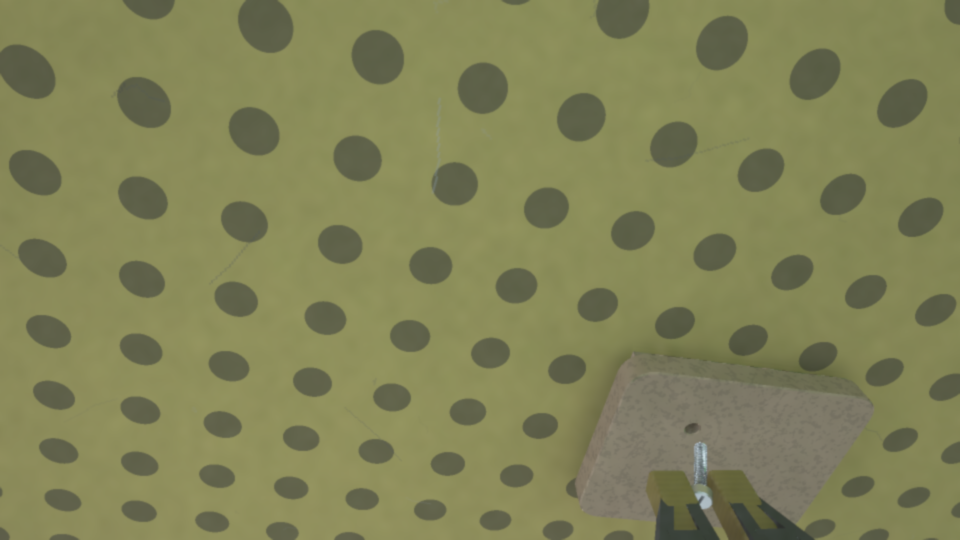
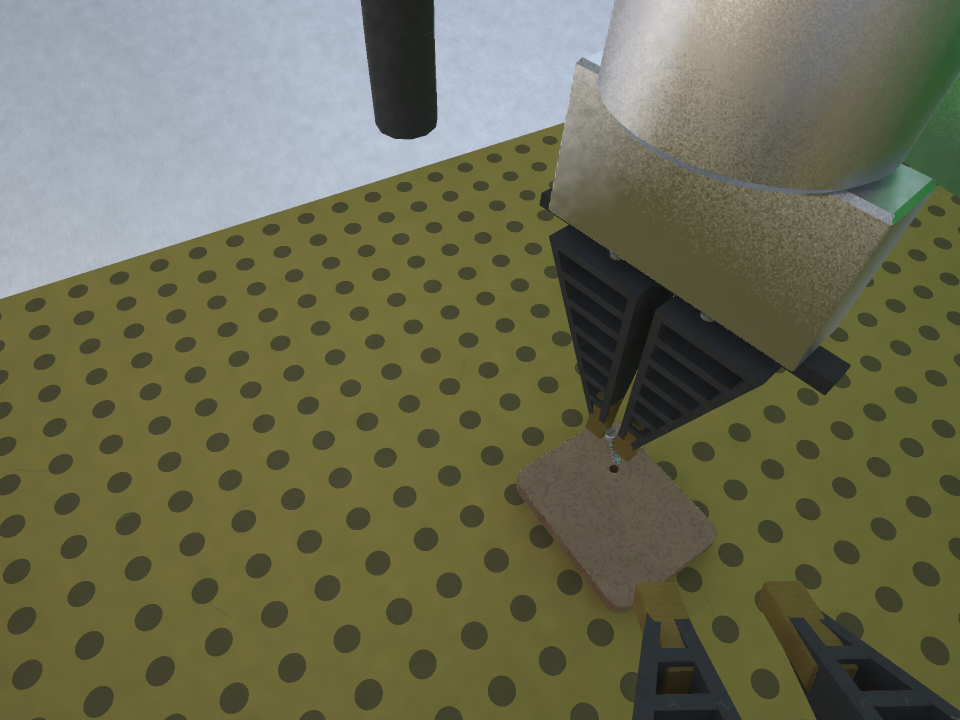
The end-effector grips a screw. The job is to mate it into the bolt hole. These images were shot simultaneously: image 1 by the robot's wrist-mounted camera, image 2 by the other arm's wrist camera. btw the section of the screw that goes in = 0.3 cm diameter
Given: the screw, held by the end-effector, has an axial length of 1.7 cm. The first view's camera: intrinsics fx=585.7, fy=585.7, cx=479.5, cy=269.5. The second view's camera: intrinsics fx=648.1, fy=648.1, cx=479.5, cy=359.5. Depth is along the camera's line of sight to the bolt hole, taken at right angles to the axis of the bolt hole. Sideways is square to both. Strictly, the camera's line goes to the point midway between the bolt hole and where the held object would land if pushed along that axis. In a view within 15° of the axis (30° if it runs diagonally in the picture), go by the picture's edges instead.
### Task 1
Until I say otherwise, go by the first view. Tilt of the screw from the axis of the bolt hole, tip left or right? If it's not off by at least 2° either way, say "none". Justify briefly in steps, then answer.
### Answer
Tip at [700, 446]
10 mm back along its center line: [700, 476]
If it were straight, that would be at [715, 478]
The difference has a component of 13.4 px left
At about 4.23 px/mm, that's 13.4 / 4.23 = 3.2 mm
Its rear end leans asin(3.2 / 10) = 19° that way, so its tip points right
Answer: Right
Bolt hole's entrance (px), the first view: [692, 429]
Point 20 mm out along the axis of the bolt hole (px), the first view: [722, 492]
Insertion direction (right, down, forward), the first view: [-0.04, -0.51, 0.86]
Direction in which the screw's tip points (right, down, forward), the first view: [0.32, -0.48, 0.81]
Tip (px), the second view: [616, 461]
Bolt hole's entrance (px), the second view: [614, 468]
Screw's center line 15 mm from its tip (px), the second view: [612, 436]
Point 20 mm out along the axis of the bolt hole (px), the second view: [622, 445]
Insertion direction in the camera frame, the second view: [-0.01, 0.61, 0.80]
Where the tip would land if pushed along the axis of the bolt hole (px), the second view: [614, 468]
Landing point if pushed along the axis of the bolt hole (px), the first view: [692, 428]
